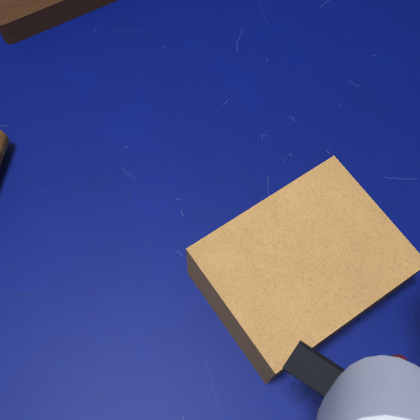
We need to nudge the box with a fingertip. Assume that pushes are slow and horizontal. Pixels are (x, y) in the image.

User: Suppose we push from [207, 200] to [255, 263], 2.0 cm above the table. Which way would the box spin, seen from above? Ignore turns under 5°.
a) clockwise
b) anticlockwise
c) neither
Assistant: b
